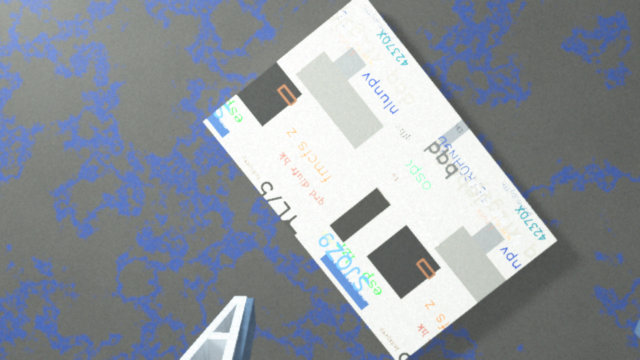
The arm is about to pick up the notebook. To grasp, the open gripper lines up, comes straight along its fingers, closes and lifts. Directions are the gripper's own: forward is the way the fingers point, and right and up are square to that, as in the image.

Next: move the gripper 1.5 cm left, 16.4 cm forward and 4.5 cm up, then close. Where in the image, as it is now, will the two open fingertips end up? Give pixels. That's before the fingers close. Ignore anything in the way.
(262, 7) and (445, 10)

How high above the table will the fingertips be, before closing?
0.7 cm

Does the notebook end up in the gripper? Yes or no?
No

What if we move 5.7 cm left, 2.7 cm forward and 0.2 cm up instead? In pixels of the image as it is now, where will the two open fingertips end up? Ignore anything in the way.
(67, 236) and (384, 241)

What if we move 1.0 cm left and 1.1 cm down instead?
(216, 343) and (583, 349)

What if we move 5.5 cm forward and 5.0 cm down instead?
(280, 309) and (515, 312)
